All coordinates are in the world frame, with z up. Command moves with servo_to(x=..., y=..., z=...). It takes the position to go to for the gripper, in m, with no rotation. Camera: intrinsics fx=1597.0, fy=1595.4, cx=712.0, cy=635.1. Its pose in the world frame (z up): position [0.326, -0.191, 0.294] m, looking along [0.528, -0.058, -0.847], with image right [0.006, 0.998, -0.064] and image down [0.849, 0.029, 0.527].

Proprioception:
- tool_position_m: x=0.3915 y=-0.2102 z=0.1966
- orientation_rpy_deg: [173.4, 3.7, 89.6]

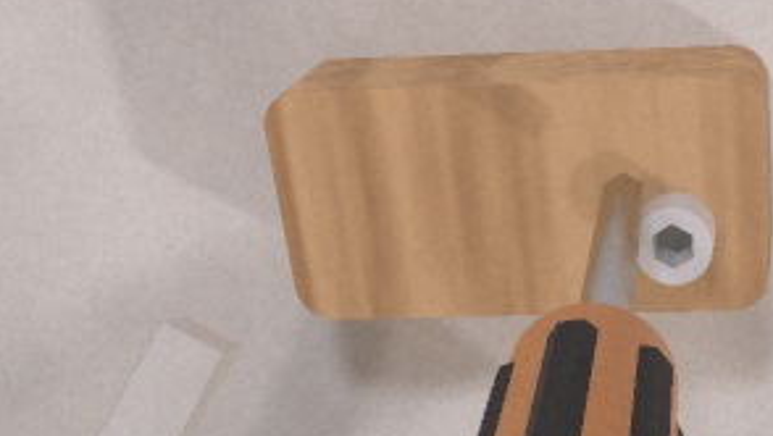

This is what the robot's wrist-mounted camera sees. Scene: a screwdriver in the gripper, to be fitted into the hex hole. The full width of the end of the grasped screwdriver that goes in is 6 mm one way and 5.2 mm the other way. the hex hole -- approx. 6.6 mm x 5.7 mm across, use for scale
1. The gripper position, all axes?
x=0.3915 y=-0.2102 z=0.1966

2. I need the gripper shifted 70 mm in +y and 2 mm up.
servo_to(x=0.3915, y=-0.1402, z=0.1986)
